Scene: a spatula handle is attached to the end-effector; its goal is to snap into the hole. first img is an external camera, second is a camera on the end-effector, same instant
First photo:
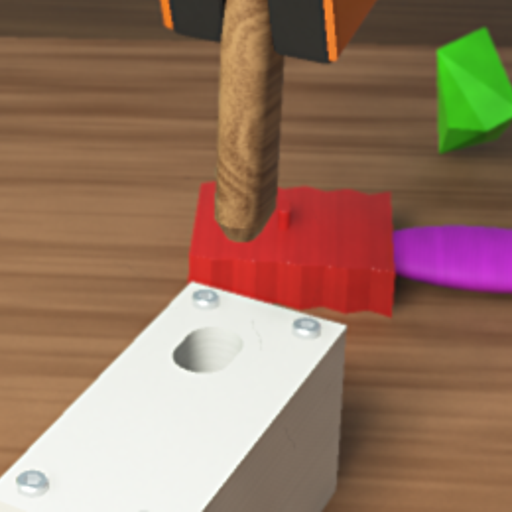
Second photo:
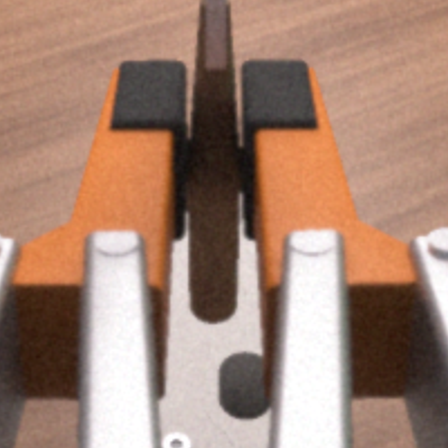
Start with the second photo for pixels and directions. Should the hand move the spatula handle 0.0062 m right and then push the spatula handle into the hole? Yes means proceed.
Yes. It's already straight, so go ahead.

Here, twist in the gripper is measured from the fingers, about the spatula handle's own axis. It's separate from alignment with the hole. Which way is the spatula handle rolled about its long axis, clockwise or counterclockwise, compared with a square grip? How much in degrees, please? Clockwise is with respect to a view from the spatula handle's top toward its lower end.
0°
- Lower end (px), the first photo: (244, 232)
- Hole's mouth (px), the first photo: (207, 349)
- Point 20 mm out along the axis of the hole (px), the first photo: (210, 252)
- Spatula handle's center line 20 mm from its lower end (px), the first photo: (249, 125)
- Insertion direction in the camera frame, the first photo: [0.04, 0.92, 0.38]
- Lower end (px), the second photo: (213, 304)
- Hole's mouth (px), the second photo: (245, 385)
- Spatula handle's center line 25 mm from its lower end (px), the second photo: (213, 214)
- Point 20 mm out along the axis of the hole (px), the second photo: (247, 323)
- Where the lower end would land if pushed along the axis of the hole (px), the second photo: (213, 385)
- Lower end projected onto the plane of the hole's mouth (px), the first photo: (239, 359)

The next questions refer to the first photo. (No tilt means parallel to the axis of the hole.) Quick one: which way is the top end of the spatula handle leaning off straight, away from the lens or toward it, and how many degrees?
Away from the lens, 2°

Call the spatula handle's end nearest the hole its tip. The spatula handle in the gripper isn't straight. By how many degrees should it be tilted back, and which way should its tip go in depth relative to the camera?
2°, tip away from the camera
